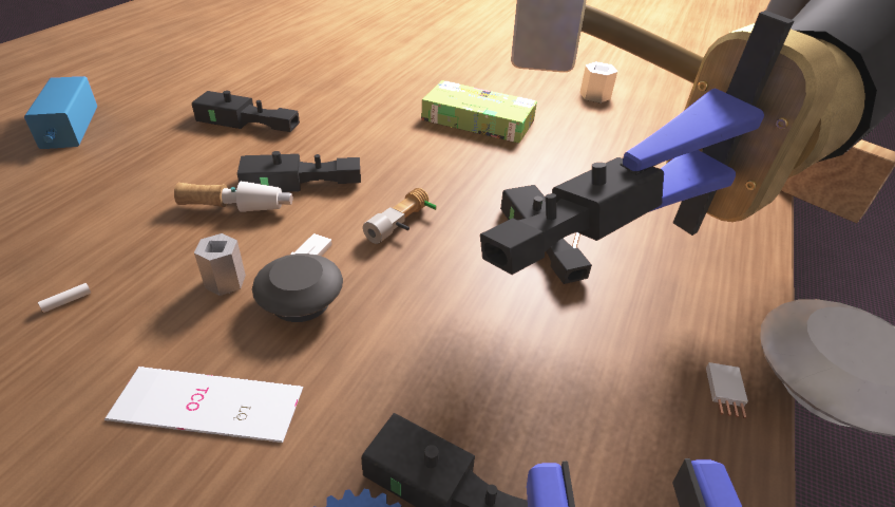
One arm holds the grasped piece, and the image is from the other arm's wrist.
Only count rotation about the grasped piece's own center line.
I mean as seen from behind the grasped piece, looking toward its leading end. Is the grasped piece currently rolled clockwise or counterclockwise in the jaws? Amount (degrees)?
clockwise, 16°
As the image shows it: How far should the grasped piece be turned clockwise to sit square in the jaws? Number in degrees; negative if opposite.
16
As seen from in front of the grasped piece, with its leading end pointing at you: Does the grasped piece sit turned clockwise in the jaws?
no
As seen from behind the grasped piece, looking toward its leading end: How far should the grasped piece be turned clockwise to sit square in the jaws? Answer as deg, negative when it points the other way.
-16
